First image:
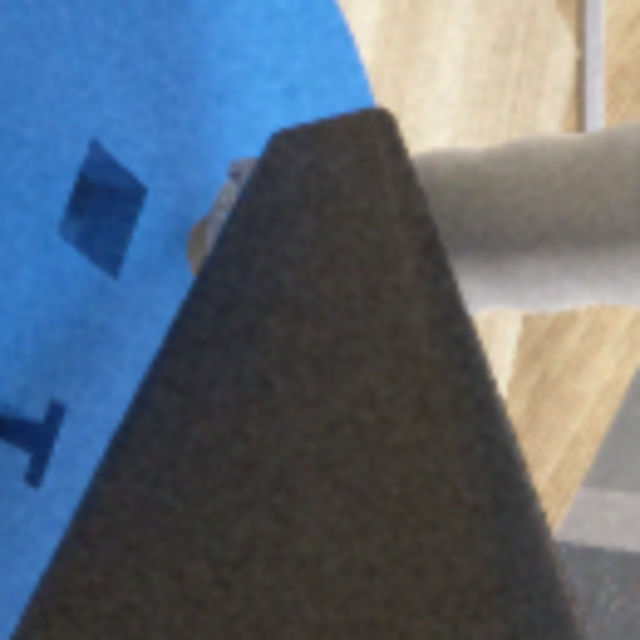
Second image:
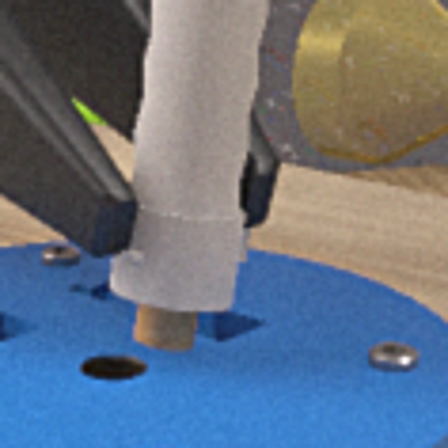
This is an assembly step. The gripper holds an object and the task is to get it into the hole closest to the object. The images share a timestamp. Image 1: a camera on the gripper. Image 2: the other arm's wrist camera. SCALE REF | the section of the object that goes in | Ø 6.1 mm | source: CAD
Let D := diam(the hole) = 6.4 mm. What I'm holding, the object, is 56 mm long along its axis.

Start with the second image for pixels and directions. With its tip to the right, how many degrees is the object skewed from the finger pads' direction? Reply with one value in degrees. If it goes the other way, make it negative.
-11
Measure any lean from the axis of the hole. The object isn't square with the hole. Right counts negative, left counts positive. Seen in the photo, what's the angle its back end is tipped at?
-9°
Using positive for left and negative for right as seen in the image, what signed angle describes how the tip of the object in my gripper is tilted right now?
9°
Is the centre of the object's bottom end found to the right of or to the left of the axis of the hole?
Right
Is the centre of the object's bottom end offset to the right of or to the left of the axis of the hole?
Right
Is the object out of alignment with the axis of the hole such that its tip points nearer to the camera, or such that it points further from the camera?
Nearer
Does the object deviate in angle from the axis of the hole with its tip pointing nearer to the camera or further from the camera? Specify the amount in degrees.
6° nearer
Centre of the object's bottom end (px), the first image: (213, 253)
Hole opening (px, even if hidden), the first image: (217, 306)
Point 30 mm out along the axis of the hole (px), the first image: (577, 338)
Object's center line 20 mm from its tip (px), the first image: (431, 233)
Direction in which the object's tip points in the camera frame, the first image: [-0.81, 0.09, 0.58]
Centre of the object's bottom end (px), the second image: (163, 342)
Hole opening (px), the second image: (113, 367)
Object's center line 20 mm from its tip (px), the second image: (189, 155)
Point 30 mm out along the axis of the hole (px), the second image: (101, 89)
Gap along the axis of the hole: 1.9 mm
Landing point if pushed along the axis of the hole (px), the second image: (164, 359)
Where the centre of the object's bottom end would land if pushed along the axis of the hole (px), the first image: (193, 251)
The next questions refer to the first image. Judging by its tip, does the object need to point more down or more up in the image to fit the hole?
up
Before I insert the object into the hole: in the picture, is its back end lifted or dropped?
Lifted
